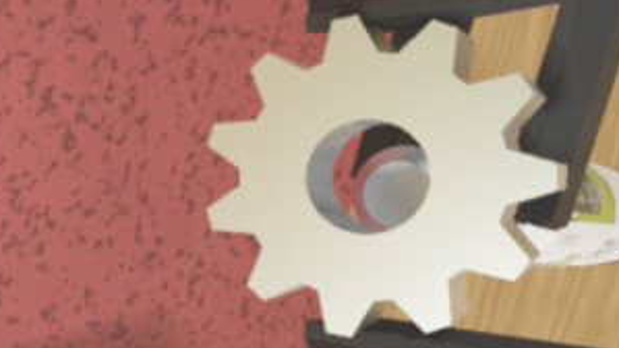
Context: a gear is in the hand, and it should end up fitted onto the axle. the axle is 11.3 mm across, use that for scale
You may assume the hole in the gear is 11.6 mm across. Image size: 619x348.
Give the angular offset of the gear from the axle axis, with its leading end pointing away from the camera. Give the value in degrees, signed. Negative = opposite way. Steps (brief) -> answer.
Leading end at [389, 176]
10 mm back along its center line: [370, 177]
If it were straight, that would be at [358, 172]
The difference has a component of 11.7 px towards the camera
At about 10.3 px/mm, that's 11.7 / 10.3 = 1.1 mm
Its tail end leans asin(1.1 / 10) = 6° that way, so its leading end points away from the camera
Final answer: 6

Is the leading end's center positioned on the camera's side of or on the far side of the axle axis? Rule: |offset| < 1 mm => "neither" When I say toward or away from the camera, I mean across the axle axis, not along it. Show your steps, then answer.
Leading end at [389, 176], axle at [398, 194]
Gap along the axis ≈ 6.7 mm
Pushed straight on, it lands at [408, 179]
Its miss has a component of 7.1 px towards the camera
Scale that way ≈ 9.51 px/mm
Offset = 7.1 / 9.51 = 0.7 mm
Final answer: neither

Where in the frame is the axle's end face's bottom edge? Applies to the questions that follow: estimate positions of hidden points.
[392, 227]

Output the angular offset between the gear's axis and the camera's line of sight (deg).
10

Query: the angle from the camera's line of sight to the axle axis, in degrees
16

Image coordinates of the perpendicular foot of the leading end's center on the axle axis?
[379, 192]
